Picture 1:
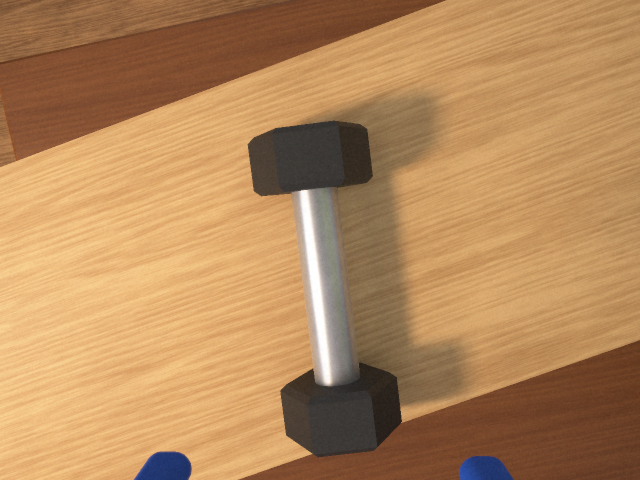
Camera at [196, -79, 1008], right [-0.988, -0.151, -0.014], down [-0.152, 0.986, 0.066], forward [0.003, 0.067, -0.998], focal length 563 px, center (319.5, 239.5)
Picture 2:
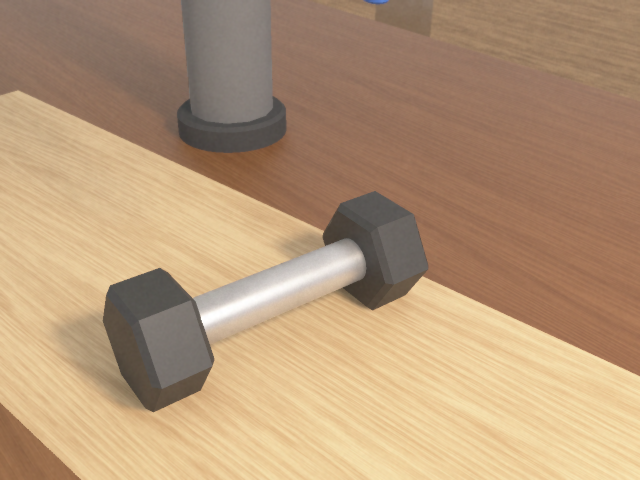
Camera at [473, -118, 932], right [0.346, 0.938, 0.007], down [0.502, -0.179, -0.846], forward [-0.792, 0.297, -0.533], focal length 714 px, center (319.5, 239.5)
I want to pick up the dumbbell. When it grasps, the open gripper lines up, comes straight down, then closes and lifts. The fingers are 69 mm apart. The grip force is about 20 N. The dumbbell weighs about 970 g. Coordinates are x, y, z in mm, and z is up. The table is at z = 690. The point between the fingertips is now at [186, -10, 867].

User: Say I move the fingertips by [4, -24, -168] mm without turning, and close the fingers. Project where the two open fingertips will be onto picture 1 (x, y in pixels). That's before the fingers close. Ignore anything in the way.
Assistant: [263, 283] and [388, 284]

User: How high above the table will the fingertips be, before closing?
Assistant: 9 mm

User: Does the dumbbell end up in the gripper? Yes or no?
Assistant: Yes

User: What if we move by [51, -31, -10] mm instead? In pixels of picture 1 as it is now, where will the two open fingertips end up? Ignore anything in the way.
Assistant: [34, 311] and [284, 314]

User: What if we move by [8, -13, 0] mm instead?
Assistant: [169, 412] and [436, 416]

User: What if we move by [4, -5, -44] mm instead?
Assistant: [212, 389] and [418, 391]

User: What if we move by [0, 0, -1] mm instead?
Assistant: [193, 465] and [457, 468]

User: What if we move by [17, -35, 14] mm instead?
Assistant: [127, 338] and [426, 342]

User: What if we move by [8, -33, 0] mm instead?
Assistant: [181, 339] and [450, 342]
